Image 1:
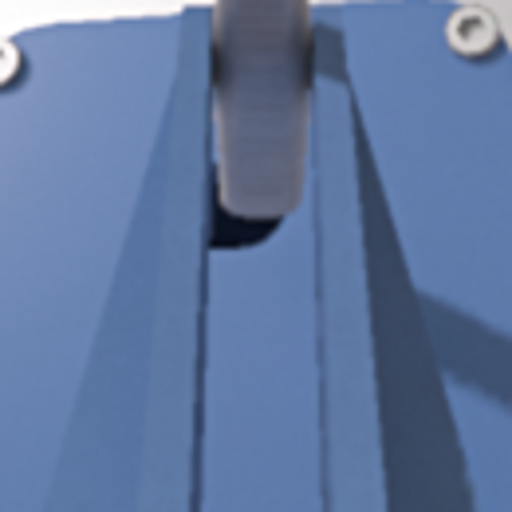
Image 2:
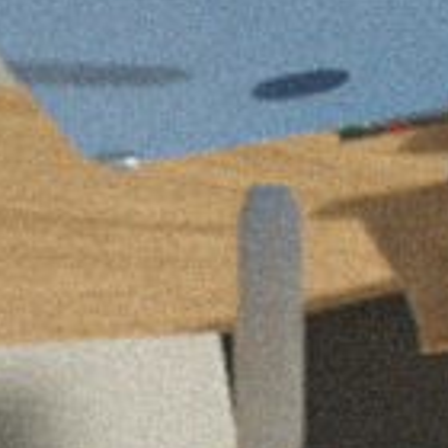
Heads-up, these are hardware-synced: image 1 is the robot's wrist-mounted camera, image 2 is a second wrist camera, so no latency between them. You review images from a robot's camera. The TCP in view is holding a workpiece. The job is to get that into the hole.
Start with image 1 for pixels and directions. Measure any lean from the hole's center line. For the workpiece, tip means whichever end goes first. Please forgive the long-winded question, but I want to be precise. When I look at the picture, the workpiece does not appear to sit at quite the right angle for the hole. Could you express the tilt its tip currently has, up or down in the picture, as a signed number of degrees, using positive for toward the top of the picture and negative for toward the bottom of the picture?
-3°
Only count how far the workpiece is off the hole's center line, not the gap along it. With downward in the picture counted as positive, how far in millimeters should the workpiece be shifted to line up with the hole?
-4 mm
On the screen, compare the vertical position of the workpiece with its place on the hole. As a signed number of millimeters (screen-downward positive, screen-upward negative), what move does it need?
-4 mm
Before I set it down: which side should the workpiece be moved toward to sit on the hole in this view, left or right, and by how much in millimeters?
Left, 7 millimeters
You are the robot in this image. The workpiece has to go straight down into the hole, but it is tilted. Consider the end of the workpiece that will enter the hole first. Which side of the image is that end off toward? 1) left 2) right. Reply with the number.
1
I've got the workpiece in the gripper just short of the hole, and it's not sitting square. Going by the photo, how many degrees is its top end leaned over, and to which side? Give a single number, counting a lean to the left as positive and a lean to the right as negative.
-10°
